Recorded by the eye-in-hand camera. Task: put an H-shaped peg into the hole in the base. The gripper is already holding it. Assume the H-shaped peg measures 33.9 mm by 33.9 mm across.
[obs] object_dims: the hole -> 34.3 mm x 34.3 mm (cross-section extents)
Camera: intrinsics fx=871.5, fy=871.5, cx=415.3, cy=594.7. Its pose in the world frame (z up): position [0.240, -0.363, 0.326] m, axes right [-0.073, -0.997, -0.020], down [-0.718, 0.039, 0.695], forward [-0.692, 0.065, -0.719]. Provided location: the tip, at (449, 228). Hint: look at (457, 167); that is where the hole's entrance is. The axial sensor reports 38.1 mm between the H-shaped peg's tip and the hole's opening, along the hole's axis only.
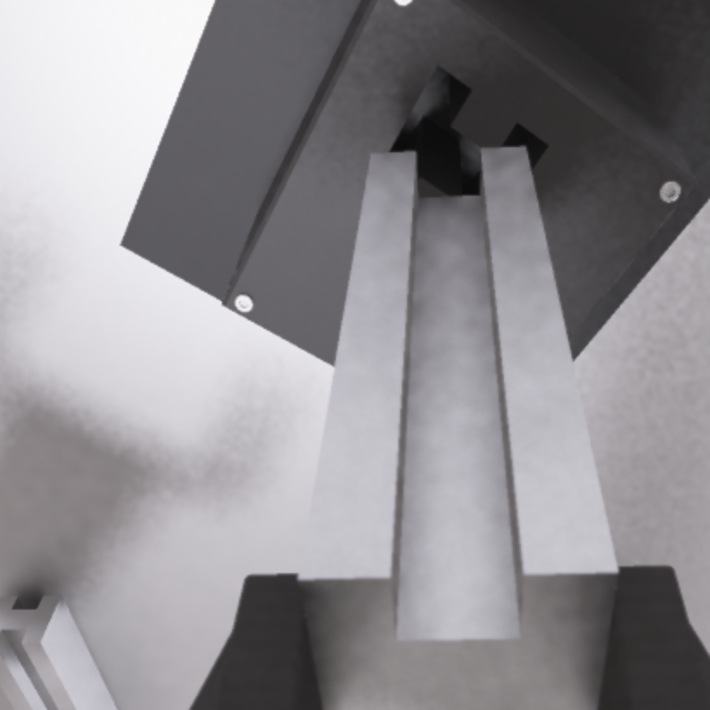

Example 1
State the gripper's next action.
Turn the H-shaped peg 35° clockwise, as seen from its tail end. Shift the H-shaped peg 2.2 mm right and 0.9 mm towards the camera. Then guide it straight in.
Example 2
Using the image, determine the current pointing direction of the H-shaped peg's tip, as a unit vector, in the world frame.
[0.00, 0.00, -1.00]
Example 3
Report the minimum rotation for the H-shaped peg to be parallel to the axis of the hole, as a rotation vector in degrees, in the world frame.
[0, 0, 0]
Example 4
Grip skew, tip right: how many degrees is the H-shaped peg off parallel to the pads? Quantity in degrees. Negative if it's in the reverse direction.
0
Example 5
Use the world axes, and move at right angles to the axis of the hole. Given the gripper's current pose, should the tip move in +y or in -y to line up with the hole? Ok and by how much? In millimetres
-y, 2.3 mm
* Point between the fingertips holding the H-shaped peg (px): (457, 625)
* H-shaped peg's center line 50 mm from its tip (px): (451, 330)
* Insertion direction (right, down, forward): [0.02, -0.70, 0.72]
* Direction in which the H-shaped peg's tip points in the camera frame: [0.02, -0.70, 0.72]
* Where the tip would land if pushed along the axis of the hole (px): (448, 171)
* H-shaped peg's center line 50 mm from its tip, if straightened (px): (451, 330)
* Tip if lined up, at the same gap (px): (459, 223)
